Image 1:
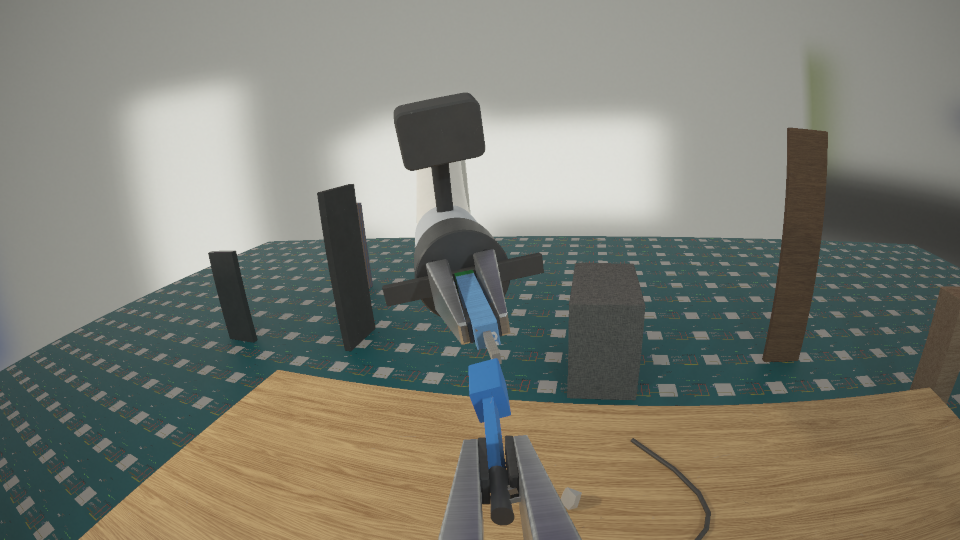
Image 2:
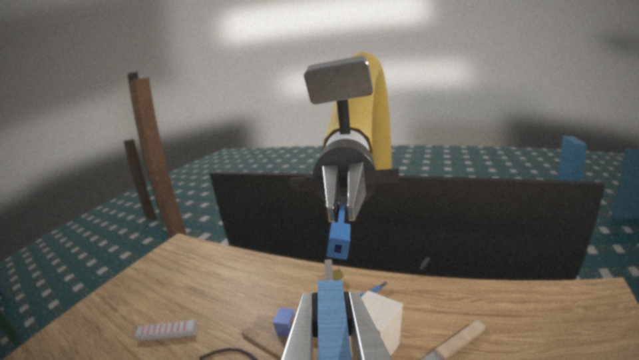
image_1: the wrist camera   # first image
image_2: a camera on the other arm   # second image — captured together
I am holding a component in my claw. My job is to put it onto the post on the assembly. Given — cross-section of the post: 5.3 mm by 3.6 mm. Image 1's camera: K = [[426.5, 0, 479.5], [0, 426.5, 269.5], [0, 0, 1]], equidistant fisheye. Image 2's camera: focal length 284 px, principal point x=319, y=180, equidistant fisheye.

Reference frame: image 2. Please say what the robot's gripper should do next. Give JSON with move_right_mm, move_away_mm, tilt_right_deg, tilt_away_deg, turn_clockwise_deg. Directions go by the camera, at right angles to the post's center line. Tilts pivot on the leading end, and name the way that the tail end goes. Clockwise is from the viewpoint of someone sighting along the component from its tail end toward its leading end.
{"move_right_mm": -6.1, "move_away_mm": 0.9, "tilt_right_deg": -7, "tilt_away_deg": 0, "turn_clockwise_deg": 7}
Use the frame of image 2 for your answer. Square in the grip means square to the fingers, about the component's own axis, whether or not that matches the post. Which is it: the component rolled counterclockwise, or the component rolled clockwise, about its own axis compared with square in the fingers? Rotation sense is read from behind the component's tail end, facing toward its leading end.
Counterclockwise
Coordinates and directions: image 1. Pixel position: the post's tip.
x=496, y=359
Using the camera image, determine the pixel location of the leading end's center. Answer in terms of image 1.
x=487, y=375
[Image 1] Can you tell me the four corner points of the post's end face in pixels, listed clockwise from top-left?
x=491, y=354, x=500, y=352, x=501, y=363, x=493, y=365
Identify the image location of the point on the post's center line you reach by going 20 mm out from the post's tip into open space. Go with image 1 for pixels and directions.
x=507, y=385
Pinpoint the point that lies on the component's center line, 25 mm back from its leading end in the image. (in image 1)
x=491, y=415
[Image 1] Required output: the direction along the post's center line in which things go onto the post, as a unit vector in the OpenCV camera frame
[-0.16, -0.30, 0.94]
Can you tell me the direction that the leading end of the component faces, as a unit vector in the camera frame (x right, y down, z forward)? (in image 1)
[-0.04, -0.32, 0.95]
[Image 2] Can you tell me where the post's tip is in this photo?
x=328, y=263
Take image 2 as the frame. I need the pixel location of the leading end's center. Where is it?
x=337, y=248
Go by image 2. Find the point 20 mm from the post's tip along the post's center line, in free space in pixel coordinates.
x=326, y=244
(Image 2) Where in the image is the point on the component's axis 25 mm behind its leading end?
x=340, y=228
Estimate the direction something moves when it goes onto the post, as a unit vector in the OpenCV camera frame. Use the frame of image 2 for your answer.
[0.01, 0.32, -0.95]
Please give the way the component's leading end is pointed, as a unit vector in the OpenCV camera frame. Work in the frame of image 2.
[-0.11, 0.32, -0.94]
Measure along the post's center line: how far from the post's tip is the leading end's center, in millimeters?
12.5 mm
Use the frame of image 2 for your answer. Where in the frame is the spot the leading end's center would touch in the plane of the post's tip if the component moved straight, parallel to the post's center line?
x=339, y=261
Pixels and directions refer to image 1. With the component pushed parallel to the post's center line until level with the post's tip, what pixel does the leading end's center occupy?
x=482, y=359
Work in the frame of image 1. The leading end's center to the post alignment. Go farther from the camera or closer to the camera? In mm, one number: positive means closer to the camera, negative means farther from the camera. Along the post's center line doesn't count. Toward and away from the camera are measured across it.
-2.3
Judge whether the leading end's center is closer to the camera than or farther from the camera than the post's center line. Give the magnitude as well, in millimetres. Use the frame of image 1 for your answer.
2.3 mm closer
